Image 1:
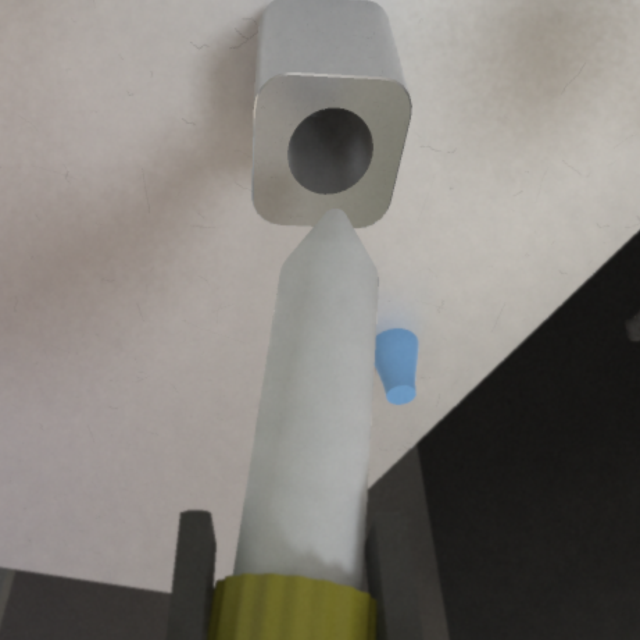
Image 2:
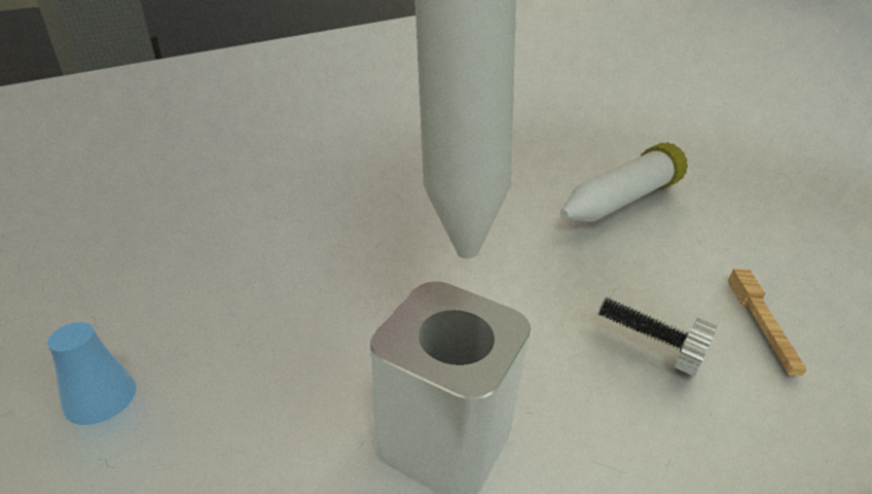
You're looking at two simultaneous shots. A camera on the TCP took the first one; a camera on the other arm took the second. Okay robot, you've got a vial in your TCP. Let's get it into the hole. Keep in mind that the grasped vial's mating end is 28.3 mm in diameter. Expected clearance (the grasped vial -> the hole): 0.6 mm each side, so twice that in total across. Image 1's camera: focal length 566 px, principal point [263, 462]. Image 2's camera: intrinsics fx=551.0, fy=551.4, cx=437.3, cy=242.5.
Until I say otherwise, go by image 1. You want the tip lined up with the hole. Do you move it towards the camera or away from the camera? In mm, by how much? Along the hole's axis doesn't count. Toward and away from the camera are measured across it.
away, 1.2 mm
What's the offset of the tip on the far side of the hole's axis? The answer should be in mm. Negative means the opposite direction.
-1.2
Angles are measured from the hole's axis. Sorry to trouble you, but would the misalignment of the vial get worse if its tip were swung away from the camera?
No
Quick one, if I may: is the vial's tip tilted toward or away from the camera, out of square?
Toward
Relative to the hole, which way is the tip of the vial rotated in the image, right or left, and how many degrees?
Right, 8 degrees
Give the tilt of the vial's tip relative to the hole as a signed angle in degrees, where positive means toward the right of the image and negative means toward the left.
+8°
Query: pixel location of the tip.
[335, 218]
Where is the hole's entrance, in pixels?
[330, 153]
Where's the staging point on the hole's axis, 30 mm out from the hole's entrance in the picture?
[334, 203]
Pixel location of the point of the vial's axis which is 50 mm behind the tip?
[321, 350]
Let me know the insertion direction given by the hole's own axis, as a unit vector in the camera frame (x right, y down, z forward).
[0.02, -0.83, 0.56]
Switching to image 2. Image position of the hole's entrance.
[456, 336]
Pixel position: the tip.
[467, 253]
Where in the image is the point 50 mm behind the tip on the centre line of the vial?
[466, 107]
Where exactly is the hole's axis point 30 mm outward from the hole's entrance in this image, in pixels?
[462, 275]
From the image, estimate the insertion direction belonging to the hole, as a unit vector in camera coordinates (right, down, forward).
[-0.05, 0.81, 0.58]
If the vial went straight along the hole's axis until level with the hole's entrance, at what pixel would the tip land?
[459, 336]
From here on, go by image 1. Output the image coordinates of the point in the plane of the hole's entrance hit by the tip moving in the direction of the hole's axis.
[328, 150]
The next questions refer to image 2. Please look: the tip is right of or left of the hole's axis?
right
